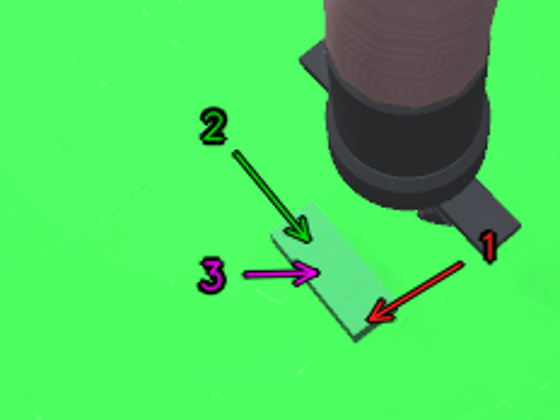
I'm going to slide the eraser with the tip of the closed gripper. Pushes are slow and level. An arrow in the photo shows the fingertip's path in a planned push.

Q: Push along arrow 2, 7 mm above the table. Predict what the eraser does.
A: It slides along with almost no turn.

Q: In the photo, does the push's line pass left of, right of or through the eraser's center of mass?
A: Through it

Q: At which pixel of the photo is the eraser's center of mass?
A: (333, 271)

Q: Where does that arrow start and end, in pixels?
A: From (236, 153) to (307, 239)
